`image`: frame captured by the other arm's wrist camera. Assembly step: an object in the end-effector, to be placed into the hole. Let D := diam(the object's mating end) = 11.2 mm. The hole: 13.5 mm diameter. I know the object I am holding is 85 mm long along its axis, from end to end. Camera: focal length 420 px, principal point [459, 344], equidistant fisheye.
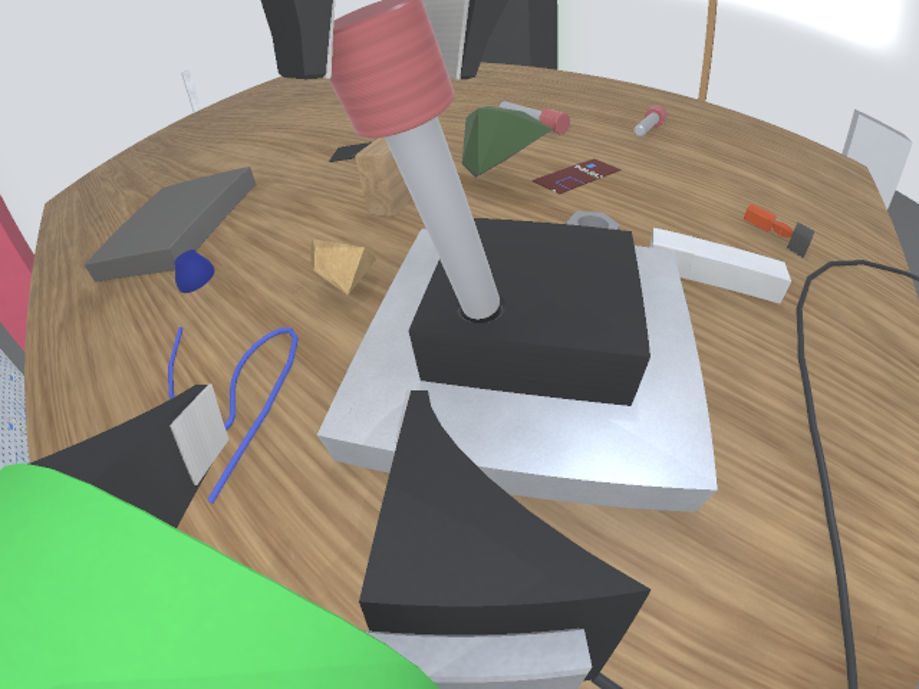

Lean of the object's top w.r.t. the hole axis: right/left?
Left
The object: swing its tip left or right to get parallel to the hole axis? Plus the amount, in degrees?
11.3 deg left
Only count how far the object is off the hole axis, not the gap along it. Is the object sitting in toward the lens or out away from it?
in
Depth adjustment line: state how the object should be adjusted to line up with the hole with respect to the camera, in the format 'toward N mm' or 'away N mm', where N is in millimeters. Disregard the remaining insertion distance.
away 4.3 mm
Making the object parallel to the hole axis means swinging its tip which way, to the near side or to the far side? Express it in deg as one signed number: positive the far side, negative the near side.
-9.0
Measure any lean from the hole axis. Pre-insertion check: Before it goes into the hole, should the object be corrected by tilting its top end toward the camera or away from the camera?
Its top end should be tilted 9.0° away from the camera.
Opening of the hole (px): [480, 305]
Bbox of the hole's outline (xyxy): [458, 291, 502, 320]
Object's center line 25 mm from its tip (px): [458, 246]
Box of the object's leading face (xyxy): [469, 296, 495, 317]
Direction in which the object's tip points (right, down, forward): [0.27, 0.53, 0.80]
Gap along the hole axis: 3.3 mm
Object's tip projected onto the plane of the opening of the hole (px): [482, 314]
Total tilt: 14.4 deg
